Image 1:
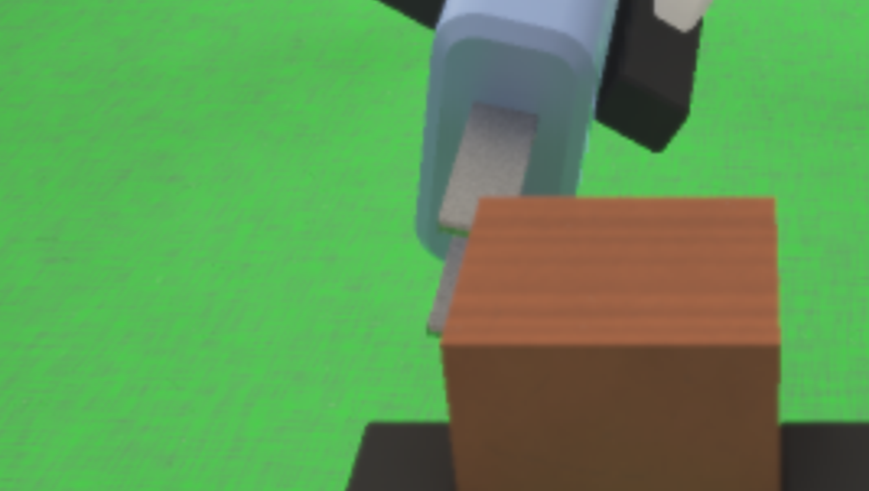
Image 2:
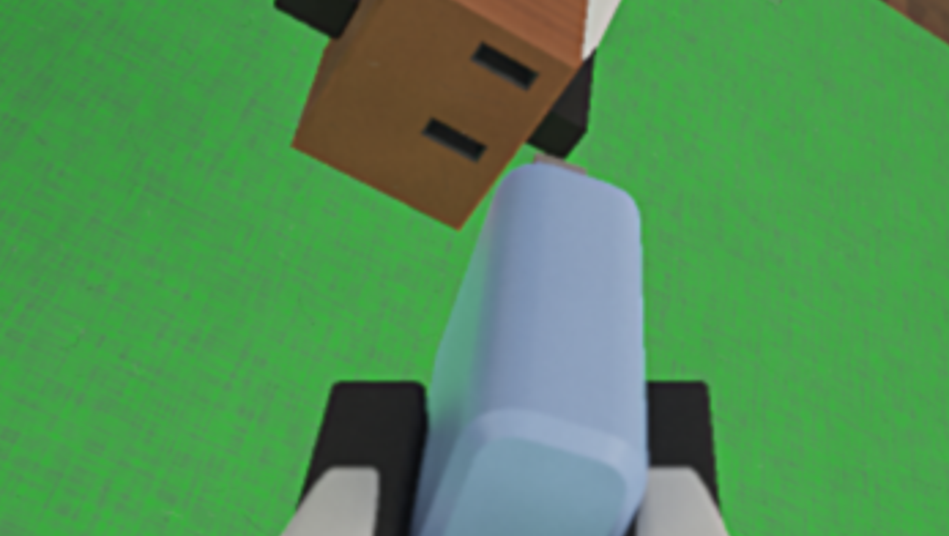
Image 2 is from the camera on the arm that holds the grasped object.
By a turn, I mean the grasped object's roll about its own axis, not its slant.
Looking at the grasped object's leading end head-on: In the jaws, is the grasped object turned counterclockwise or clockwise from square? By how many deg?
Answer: counterclockwise, 20°
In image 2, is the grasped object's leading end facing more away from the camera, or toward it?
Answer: away
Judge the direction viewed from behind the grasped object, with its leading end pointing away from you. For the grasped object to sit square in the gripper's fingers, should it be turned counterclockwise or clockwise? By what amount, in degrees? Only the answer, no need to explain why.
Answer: counterclockwise, 20°
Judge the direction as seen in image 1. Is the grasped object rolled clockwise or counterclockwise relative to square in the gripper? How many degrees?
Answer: counterclockwise, 20°
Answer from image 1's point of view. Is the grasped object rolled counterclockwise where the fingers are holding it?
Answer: yes
